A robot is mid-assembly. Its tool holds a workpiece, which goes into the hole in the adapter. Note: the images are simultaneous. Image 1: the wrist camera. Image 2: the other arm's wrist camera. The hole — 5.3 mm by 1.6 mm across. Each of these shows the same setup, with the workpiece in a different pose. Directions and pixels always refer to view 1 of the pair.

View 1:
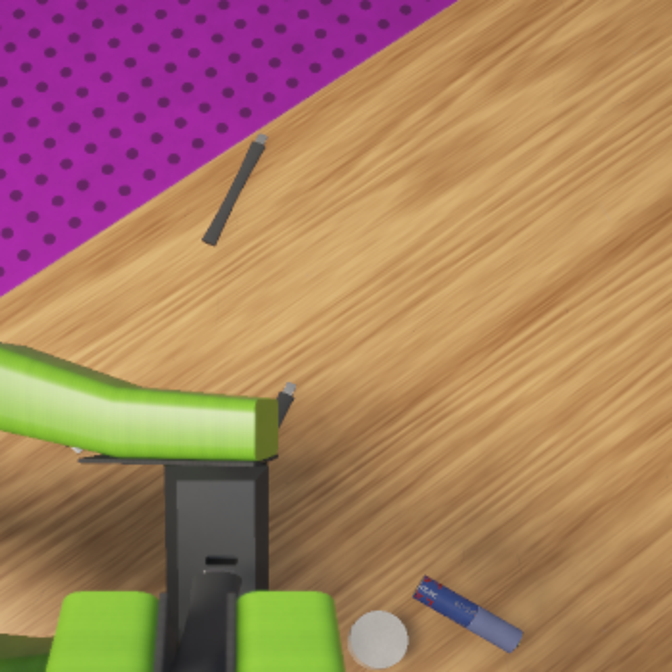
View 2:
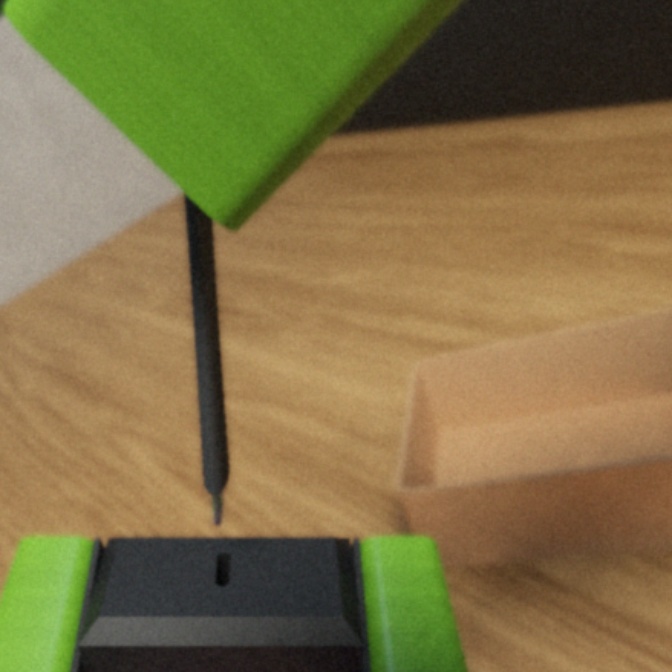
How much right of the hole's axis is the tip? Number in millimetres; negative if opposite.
0.0
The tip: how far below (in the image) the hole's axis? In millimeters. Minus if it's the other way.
0.0
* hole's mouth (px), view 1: [221, 560]
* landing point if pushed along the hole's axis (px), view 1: [221, 560]

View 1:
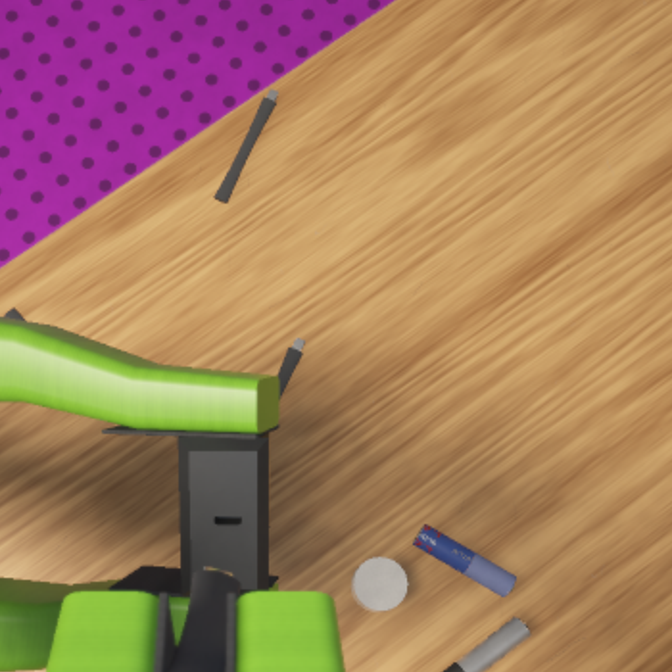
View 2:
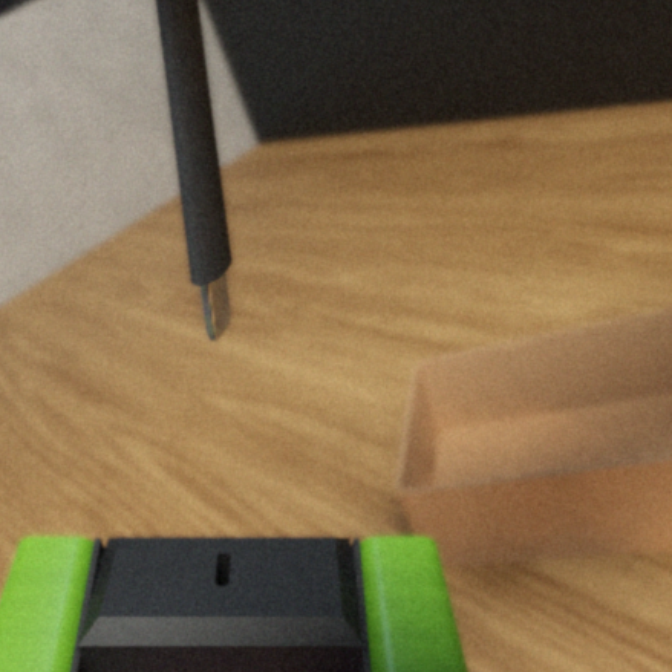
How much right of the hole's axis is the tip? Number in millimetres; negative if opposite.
0.1
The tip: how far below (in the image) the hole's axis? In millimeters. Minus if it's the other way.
1.1
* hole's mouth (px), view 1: [227, 520]
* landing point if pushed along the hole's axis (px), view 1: [228, 526]

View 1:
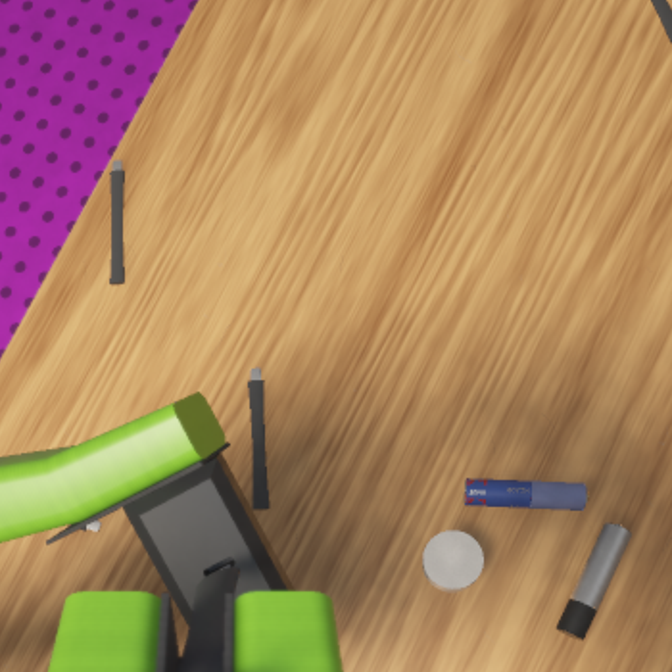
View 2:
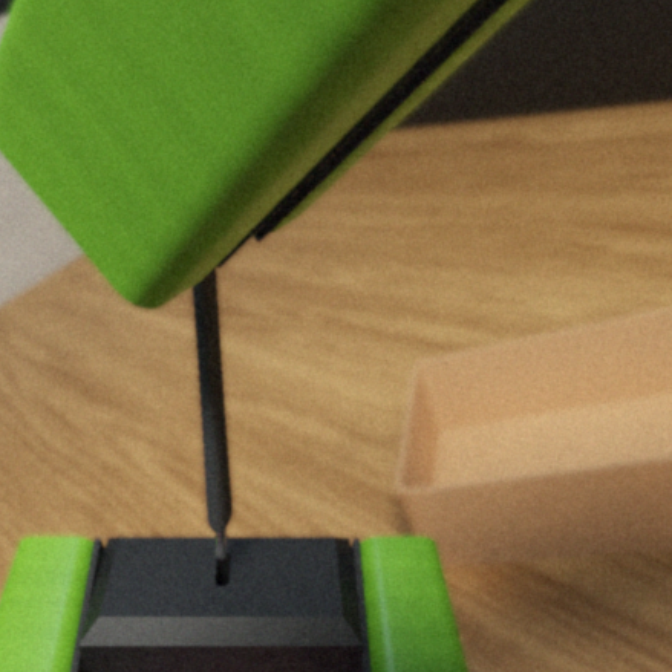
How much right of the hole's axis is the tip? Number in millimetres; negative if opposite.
0.1
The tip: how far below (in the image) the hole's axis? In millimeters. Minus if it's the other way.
0.0
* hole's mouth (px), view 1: [219, 567]
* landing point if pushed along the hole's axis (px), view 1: [220, 567]
